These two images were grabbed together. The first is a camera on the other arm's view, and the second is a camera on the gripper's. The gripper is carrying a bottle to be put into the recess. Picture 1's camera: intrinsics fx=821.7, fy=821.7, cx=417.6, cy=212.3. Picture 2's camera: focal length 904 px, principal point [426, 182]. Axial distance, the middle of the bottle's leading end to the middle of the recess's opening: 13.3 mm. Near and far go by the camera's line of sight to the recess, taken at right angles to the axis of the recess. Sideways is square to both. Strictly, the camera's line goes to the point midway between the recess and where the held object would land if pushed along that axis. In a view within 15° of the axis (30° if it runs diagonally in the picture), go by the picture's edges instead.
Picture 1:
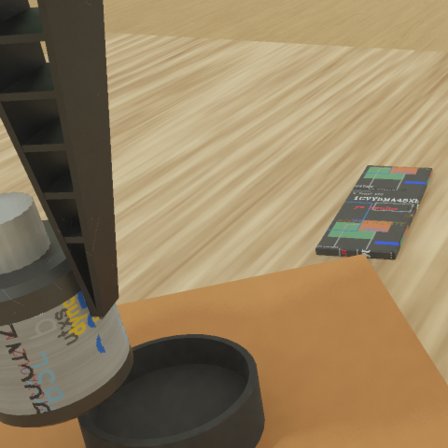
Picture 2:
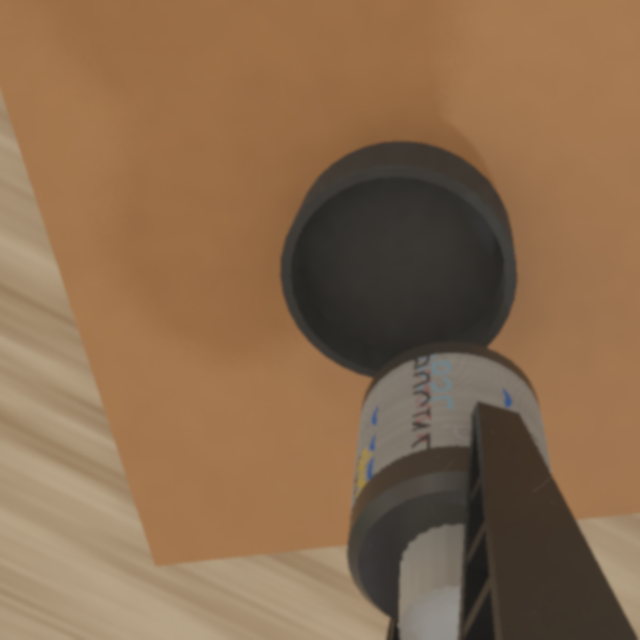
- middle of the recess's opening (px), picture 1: [168, 384]
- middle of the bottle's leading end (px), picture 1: [65, 383]
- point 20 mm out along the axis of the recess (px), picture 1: [156, 325]
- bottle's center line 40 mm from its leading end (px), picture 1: [10, 254]
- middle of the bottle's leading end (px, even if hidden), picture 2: [450, 410]
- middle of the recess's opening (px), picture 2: [398, 278]
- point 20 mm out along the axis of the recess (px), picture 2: [390, 324]
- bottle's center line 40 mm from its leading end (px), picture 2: [455, 565]
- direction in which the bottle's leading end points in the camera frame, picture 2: [0.00, -0.41, 0.91]
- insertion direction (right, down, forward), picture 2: [0.04, -0.33, 0.94]
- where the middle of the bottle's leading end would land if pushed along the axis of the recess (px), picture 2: [450, 376]
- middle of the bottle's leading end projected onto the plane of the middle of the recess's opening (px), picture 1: [76, 422]
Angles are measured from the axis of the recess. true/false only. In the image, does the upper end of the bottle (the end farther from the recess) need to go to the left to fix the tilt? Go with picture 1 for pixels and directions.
false
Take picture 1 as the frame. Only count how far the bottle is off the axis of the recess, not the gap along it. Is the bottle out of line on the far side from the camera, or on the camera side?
On the camera side, 4.8 mm.
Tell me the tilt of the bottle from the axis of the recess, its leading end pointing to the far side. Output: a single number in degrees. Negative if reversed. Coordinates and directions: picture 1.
1
